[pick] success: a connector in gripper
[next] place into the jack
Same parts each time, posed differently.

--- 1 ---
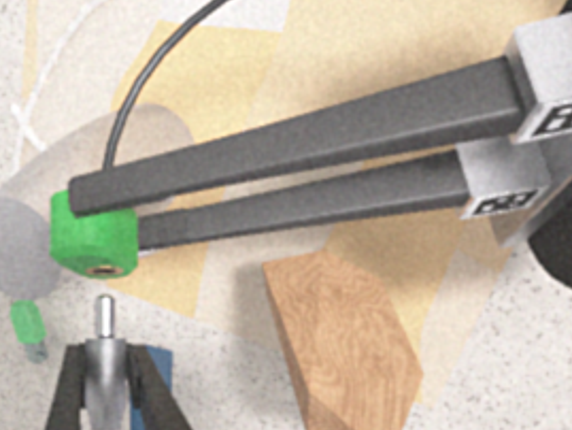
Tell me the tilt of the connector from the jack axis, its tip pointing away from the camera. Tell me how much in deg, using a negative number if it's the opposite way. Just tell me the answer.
-6.9
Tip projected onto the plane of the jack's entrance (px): (105, 276)

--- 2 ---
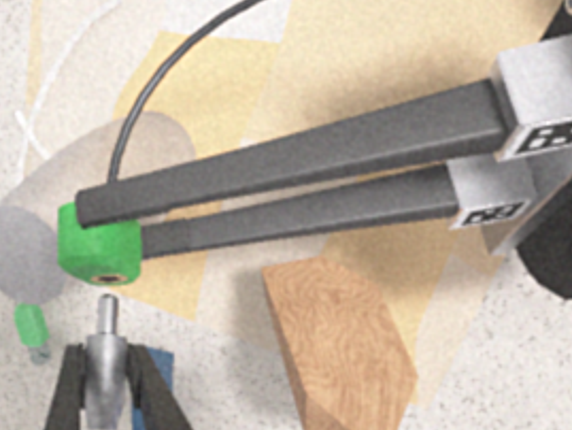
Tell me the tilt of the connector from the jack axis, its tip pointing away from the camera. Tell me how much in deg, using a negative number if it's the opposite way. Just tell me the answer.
+1.1
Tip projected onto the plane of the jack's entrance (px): (108, 279)

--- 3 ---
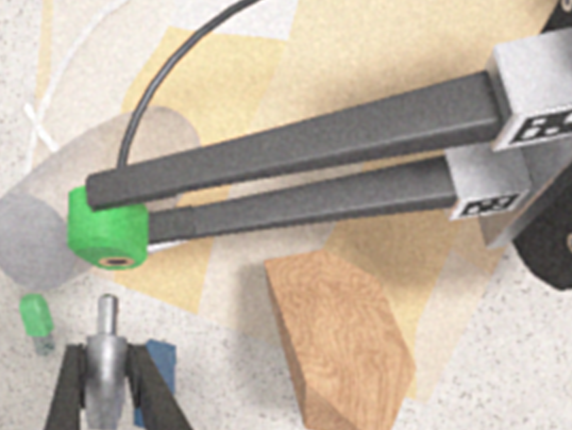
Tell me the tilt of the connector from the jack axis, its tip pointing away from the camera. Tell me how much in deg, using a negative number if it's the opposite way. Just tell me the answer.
+0.1
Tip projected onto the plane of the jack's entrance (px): (109, 258)

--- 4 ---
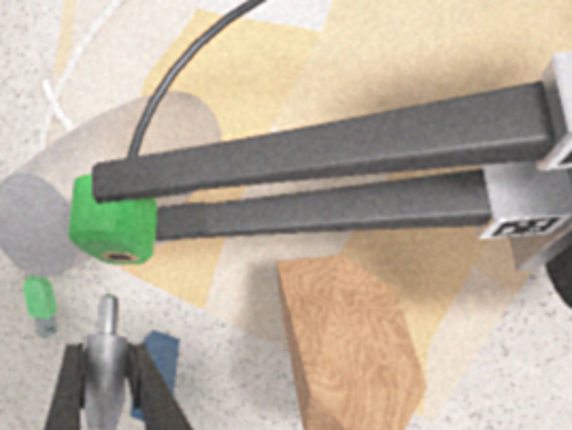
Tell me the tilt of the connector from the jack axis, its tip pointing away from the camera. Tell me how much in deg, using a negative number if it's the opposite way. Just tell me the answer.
+2.2
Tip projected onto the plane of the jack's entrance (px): (112, 261)

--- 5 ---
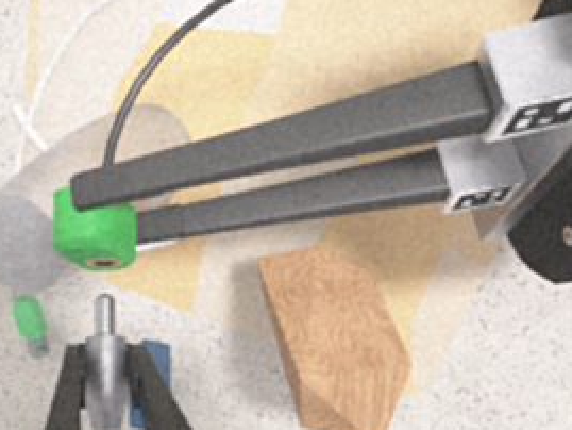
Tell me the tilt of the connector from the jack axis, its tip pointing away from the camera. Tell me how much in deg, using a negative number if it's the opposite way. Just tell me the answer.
0.0
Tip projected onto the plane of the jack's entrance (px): (104, 263)

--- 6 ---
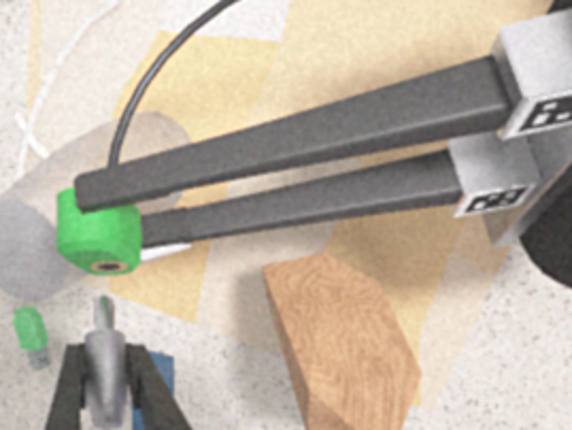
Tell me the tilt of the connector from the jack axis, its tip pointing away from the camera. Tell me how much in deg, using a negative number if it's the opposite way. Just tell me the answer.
+11.7
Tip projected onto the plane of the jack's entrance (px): (103, 274)
